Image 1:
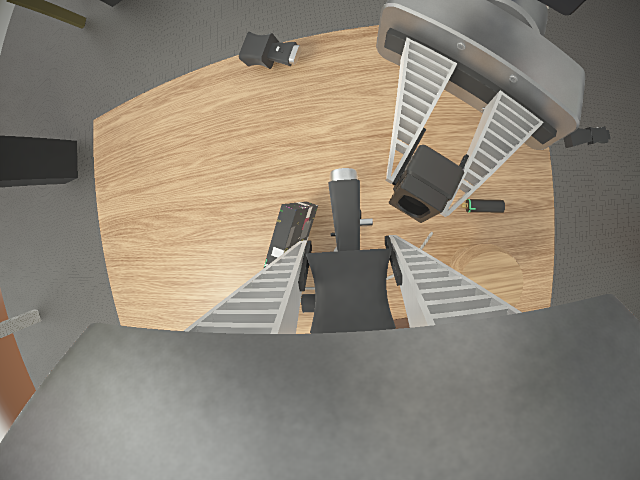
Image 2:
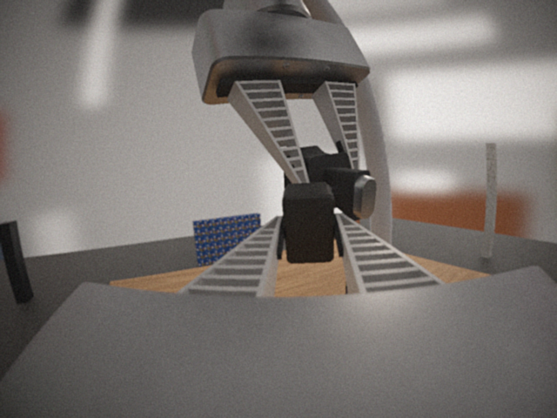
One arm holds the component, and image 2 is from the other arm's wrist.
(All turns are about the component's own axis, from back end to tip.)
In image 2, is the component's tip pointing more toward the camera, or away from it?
toward

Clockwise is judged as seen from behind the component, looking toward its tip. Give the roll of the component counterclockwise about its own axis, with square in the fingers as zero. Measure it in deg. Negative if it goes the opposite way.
0.0
